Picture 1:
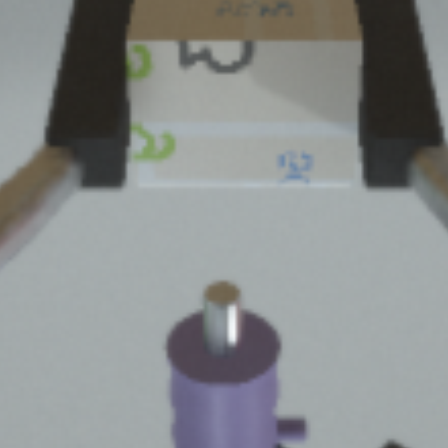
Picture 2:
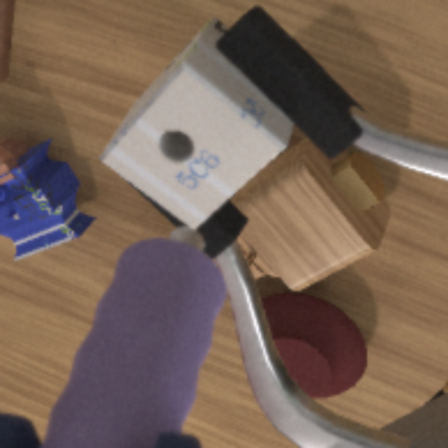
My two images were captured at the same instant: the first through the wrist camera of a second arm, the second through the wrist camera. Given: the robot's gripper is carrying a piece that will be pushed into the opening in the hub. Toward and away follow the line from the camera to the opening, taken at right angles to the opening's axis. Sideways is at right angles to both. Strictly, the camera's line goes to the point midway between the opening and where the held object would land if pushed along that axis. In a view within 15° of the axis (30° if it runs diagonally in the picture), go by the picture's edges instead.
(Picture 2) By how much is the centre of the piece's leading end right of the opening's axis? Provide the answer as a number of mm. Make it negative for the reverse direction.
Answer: 6.3
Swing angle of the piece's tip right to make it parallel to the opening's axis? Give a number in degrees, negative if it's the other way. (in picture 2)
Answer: 0
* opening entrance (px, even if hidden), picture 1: (246, 130)
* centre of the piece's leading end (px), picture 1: (222, 292)
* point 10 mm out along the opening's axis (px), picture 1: (246, 208)
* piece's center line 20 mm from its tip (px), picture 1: (224, 418)
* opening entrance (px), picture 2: (175, 146)
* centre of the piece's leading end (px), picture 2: (187, 239)
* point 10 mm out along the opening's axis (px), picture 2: (153, 188)
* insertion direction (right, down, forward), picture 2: [0.11, -0.74, 0.66]
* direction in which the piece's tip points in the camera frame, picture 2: [0.11, -0.75, 0.66]
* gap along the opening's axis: 17.0 mm
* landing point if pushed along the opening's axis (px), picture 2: (220, 161)
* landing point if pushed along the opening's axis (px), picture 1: (220, 162)
